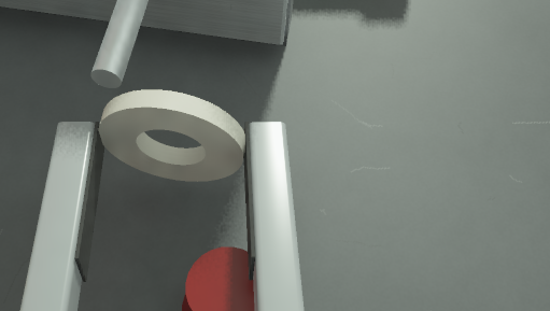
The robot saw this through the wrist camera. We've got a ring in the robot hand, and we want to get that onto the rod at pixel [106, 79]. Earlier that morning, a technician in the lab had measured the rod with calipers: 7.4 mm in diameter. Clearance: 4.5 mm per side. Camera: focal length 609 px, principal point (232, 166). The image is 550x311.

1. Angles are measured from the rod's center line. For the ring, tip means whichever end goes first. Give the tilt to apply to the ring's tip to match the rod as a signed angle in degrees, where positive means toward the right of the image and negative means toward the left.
+2°
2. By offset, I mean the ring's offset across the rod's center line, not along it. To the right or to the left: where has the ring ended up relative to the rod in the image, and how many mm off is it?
To the right, 18.9 mm
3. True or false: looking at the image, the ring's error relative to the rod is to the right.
True
